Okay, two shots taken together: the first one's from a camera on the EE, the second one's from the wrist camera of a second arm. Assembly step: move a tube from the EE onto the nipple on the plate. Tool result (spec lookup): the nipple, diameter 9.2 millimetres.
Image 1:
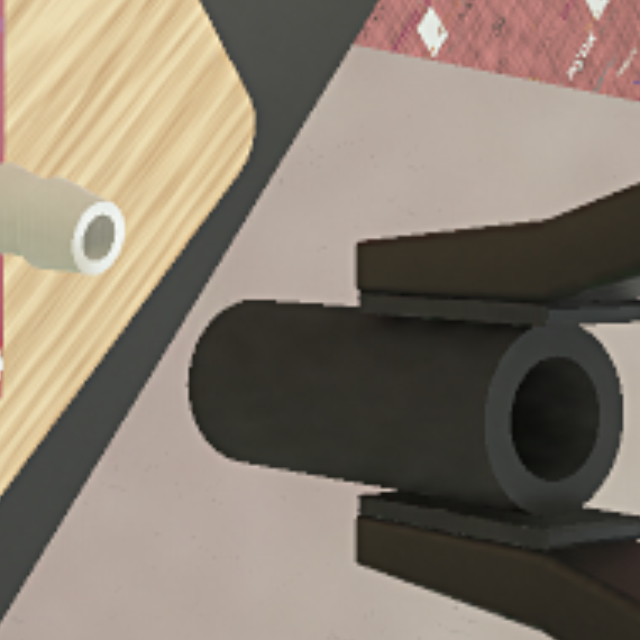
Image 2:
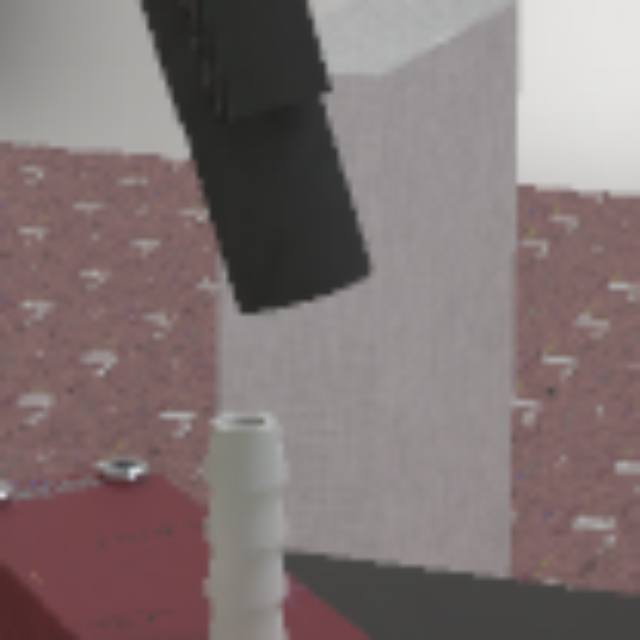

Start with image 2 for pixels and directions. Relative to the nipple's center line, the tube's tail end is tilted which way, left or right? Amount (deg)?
16° left

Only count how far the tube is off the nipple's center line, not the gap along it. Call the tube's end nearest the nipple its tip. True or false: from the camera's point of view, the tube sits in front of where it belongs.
True

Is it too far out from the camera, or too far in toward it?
Too far in toward the camera, 8.1 mm.

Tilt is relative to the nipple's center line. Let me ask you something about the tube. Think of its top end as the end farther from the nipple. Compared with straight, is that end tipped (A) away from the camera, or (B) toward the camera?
A

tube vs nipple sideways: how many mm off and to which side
6.6 mm, right

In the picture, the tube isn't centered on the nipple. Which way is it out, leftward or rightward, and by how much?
Rightward, 6.6 mm
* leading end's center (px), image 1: (251, 380)
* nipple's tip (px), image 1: (98, 238)
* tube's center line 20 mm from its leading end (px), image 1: (402, 399)
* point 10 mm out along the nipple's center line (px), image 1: (178, 262)
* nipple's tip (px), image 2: (245, 421)
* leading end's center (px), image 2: (306, 292)
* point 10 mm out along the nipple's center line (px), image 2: (244, 334)
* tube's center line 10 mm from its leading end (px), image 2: (279, 202)
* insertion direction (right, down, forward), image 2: [-0.01, 0.97, 0.24]
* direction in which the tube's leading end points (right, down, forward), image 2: [0.28, 0.96, 0.11]
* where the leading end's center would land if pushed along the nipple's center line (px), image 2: (306, 445)
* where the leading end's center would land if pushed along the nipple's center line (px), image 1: (114, 332)

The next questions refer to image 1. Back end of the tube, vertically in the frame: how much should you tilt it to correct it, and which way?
8°, down

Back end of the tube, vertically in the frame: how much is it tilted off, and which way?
8°, up
